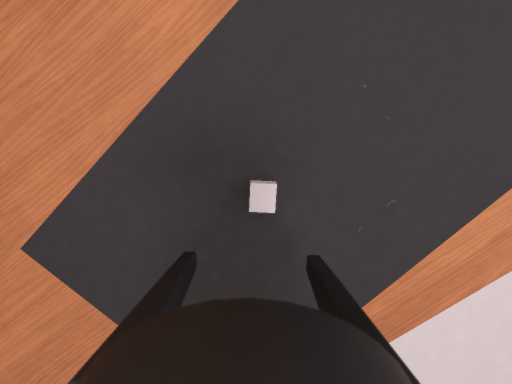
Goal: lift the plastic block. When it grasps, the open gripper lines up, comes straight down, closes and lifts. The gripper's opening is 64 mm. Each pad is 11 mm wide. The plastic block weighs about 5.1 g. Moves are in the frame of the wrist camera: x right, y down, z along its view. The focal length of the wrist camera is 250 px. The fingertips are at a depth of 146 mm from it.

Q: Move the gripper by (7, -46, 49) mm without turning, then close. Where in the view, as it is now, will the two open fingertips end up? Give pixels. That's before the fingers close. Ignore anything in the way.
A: (220, 183) and (302, 185)

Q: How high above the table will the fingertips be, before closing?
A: 6 mm

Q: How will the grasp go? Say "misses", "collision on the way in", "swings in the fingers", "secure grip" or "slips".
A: secure grip

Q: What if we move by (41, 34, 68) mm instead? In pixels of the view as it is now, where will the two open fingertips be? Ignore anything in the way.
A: (264, 277) and (338, 279)

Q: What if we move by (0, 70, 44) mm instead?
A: (210, 335) and (294, 337)

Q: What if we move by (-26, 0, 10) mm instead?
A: (158, 255) and (261, 258)

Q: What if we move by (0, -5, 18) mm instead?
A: (203, 245) and (301, 248)
